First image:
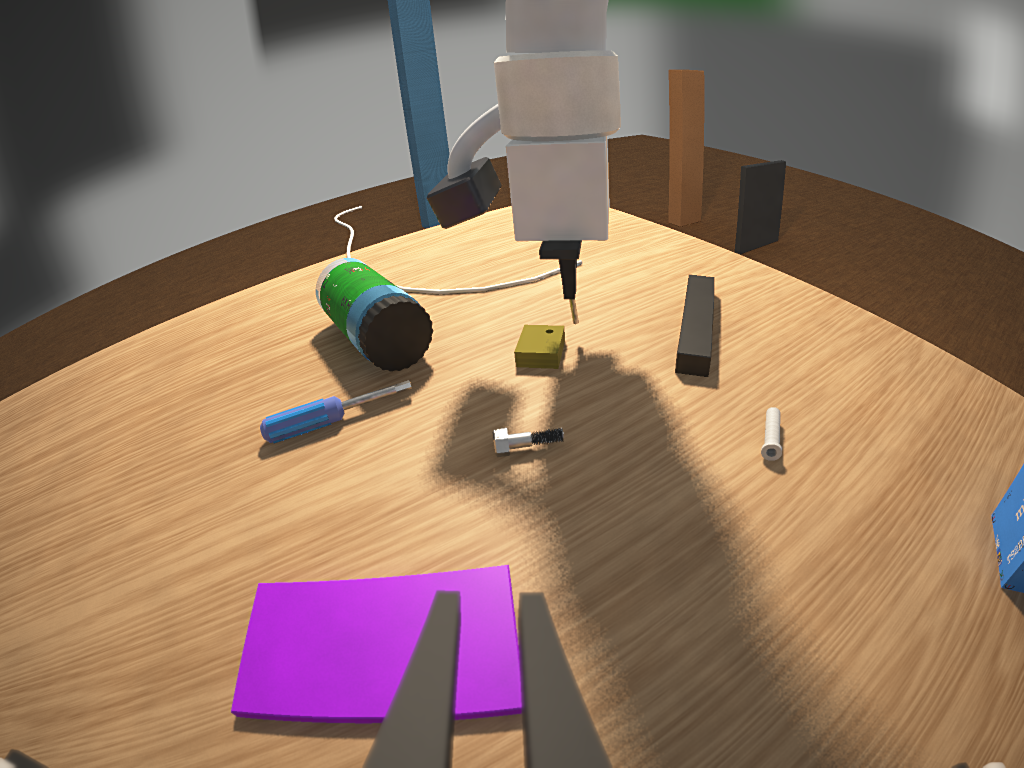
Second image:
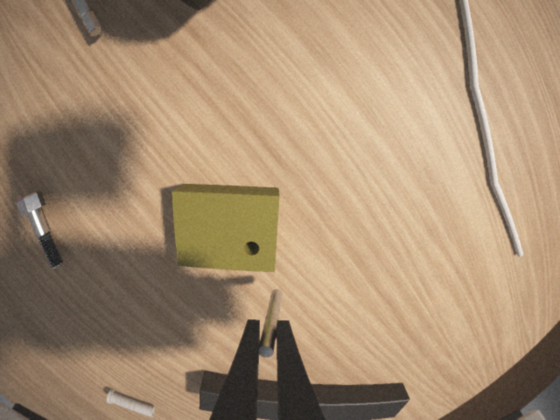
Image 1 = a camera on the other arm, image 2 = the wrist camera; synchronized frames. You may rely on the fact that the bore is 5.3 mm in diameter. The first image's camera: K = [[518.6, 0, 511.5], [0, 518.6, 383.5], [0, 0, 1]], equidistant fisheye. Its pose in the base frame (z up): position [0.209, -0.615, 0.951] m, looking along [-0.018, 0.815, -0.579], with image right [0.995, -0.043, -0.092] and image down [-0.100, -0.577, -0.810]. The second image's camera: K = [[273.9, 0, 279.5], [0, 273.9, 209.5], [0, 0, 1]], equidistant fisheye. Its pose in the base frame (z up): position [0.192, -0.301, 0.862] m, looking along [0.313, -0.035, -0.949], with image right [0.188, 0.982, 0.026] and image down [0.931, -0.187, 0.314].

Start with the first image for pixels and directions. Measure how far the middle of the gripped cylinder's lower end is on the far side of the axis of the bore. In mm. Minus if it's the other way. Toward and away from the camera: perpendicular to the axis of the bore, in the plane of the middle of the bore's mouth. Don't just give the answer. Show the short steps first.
The first image: tip at (576, 322), bore at (549, 331)
The second image: tip at (276, 293), bore at (251, 248)
Let g be the gap along the axis, d the offset away from the first image's camera, and s the offset to the right in the first image
s ≈ 18.0 mm
In the first image it looks 5.0 mm out along the axis: 0.87 g + 0.5 d - 0.02 s = 5.0
In the second image it looks 11.3 mm across the axis (right is positive): 0.97 d + 0.26 s = 11.3
Solving: g = 2.2 mm, d = 6.8 mm
Final answer: +6.8
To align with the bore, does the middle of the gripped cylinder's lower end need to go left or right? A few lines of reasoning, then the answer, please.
Tip at (576, 322), bore at (549, 331)
Gap along the axis ≈ 2.1 mm
Pushed straight in, it lands at (576, 325)
Its miss has a component of 26.9 px right
Scale that way ≈ 1.49 px/mm
Offset = 26.9 / 1.49 = 18.1 mm
Final answer: Left
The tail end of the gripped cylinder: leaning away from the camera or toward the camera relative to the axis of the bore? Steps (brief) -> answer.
Tip at (576, 322)
10 mm back along its center line: (573, 310)
If it were straight, that would be at (575, 309)
The difference has a component of 0.7 px toward the camera
At about 0.7 px/mm, that's 0.7 / 0.7 = 1.0 mm
Its tail end leans asin(1.0 / 10) = 6° that way, so its tip points away from the camera
Final answer: Toward
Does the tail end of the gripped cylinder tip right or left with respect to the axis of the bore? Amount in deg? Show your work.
Tip at (576, 322)
10 mm back along its center line: (573, 310)
If it were straight, that would be at (575, 309)
The difference has a component of 1.8 px left
At about 1.5 px/mm, that's 1.8 / 1.5 = 1.2 mm
Its tail end leans asin(1.2 / 10) = 7° that way, so its tip points right
Final answer: Left, 7°
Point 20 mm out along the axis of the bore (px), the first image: (547, 304)
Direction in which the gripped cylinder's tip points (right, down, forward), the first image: [0.21, 0.74, 0.64]
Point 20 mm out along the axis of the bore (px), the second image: (246, 280)
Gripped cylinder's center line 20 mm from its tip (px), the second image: (270, 326)
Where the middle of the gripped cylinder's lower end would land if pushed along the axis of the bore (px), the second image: (276, 290)
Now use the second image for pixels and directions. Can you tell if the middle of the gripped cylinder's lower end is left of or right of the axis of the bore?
Right
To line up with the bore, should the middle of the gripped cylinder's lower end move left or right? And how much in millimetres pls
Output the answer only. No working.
Left, 9.5 mm
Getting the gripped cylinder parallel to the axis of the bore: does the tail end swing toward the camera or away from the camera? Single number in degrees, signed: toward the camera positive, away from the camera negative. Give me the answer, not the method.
-6
